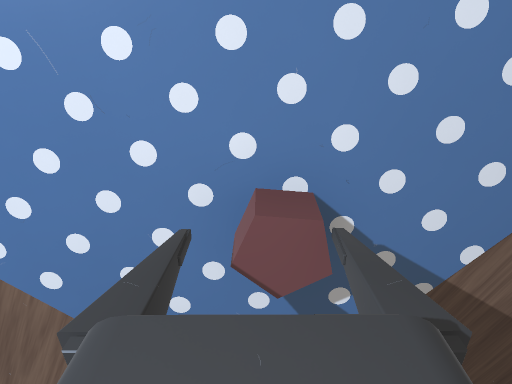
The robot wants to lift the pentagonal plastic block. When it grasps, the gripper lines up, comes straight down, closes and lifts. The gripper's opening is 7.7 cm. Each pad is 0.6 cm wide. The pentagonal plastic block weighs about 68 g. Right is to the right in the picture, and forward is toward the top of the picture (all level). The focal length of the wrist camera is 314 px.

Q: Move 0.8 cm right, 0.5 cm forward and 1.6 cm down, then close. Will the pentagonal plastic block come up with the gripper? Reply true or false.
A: true
